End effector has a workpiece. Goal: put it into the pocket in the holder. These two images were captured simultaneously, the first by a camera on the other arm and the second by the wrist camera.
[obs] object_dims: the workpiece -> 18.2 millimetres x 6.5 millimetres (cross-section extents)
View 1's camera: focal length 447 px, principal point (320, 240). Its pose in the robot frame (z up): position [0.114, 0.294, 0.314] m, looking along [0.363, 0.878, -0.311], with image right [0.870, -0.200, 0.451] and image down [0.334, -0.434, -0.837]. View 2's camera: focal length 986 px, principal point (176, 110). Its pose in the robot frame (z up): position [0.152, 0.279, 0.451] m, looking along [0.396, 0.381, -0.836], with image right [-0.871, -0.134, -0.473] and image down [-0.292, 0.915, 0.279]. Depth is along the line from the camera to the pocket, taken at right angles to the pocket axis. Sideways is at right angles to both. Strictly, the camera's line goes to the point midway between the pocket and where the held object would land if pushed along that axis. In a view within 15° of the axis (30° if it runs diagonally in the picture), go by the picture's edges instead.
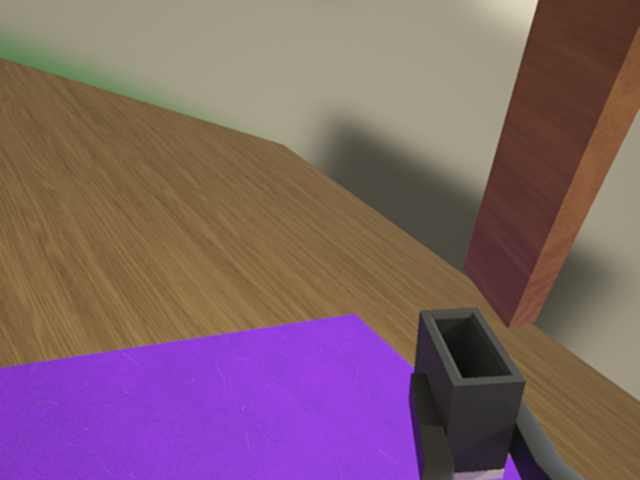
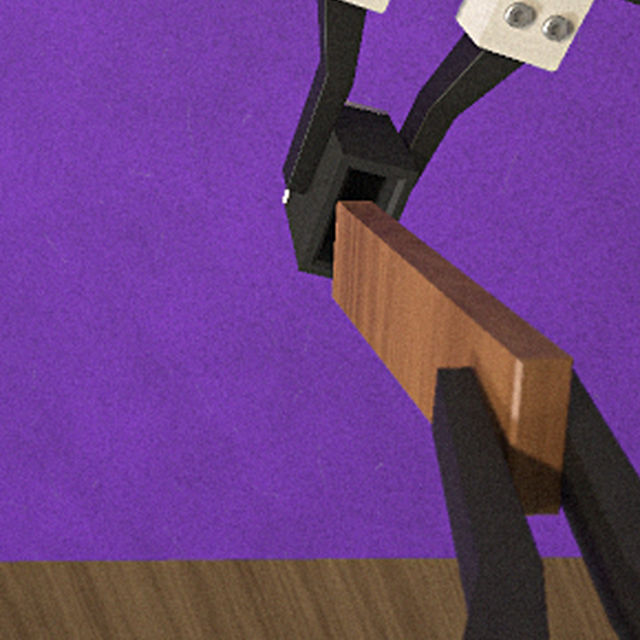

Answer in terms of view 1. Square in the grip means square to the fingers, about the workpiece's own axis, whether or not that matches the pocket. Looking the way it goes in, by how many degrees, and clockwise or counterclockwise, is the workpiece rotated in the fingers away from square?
It's rotated 4° clockwise away from square.
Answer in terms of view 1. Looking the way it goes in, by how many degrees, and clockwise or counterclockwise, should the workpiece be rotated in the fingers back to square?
It should be rotated 4° counterclockwise back to square.
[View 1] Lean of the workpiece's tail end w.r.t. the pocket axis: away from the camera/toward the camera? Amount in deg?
toward, 15 degrees
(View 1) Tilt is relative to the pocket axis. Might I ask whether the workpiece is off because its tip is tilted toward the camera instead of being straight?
No
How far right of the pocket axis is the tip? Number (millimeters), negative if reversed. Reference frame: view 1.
4
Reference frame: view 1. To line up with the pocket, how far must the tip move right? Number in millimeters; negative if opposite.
-4
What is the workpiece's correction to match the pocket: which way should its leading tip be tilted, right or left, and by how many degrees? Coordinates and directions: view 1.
Right, 6 degrees
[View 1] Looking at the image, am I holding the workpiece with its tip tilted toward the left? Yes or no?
Yes
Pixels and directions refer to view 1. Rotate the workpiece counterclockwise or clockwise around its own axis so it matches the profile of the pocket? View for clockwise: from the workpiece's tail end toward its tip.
clockwise
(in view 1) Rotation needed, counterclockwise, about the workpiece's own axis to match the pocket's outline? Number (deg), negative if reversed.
-13
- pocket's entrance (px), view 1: (467, 341)
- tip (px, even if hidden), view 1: (496, 295)
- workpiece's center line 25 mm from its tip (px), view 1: (528, 207)
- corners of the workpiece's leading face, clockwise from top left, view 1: (465, 271), (485, 266), (530, 321), (507, 328)
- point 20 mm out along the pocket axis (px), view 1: (478, 270)
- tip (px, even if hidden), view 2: (350, 248)
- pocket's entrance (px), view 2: (357, 223)
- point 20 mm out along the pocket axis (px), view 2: (376, 277)
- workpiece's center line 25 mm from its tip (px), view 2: (392, 290)
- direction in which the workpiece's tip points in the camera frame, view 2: [-0.09, -0.13, 0.99]
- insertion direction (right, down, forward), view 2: [0.00, -0.38, 0.92]
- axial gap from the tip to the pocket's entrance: 14 mm
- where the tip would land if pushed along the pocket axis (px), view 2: (339, 212)
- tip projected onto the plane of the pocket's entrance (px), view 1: (486, 344)
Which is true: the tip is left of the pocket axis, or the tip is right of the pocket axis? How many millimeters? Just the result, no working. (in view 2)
left, 3 mm
